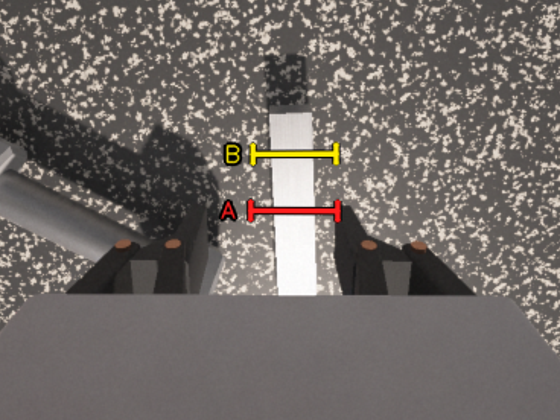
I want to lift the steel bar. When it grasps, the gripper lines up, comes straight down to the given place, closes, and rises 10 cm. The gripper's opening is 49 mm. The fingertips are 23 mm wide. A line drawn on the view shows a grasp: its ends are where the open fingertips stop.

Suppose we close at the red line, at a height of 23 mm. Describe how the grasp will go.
The fingers miss it, and close on air.
